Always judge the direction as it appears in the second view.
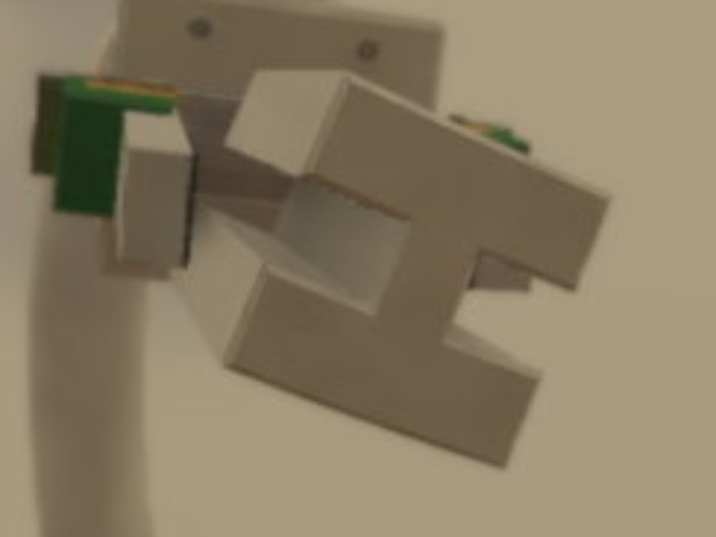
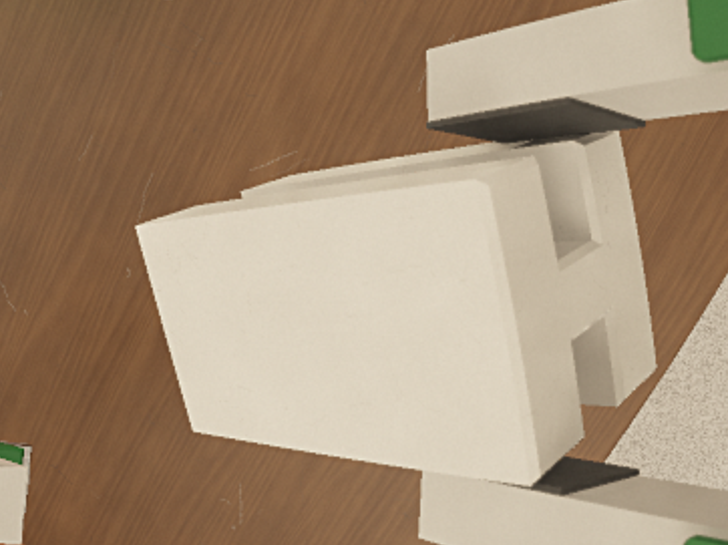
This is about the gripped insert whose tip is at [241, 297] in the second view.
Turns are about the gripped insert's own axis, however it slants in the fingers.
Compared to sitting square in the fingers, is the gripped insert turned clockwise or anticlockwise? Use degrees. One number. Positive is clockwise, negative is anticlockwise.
-19
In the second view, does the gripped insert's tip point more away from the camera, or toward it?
Away
